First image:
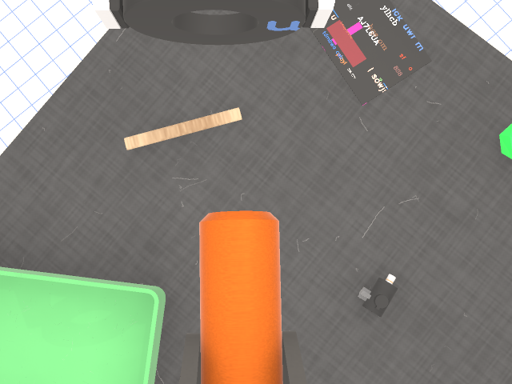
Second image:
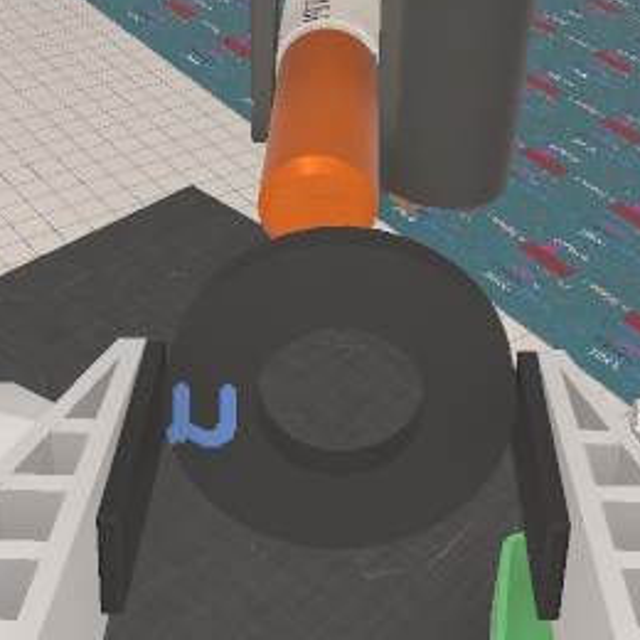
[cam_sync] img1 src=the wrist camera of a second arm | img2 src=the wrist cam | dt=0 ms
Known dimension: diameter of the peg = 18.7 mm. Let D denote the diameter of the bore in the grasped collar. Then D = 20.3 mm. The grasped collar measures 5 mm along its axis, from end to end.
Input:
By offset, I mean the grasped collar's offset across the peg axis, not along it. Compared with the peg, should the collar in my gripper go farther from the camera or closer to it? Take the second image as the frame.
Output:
It should go farther from the camera.
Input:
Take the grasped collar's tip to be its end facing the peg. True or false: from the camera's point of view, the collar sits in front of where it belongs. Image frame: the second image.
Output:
True
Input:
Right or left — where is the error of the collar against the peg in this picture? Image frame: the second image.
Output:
Right
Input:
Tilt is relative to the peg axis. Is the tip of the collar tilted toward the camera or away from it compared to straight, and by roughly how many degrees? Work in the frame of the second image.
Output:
Away from the camera, 7°
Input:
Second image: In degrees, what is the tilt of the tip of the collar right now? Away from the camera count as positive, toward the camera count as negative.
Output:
+7°
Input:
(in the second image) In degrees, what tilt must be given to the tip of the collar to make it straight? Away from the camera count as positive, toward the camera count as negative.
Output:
-7°
